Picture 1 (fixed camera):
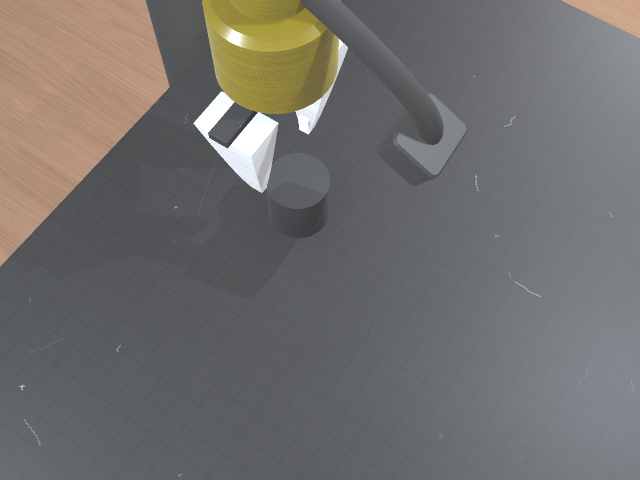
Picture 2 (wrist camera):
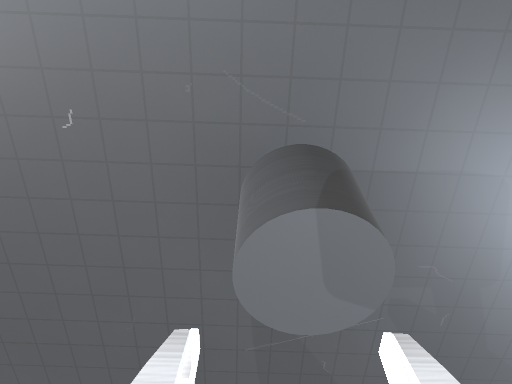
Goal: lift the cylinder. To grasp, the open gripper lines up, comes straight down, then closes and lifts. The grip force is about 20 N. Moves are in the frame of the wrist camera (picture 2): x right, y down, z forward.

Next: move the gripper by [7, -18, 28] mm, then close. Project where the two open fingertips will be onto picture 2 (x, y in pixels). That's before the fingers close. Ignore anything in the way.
[231, 256] and [373, 258]

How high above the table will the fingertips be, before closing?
19 mm

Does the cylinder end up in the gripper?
Yes

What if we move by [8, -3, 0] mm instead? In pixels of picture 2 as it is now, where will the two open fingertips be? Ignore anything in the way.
[229, 327] and [410, 330]

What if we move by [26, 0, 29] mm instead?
[285, 306] and [427, 309]

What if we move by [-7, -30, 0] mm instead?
[175, 229] and [356, 233]
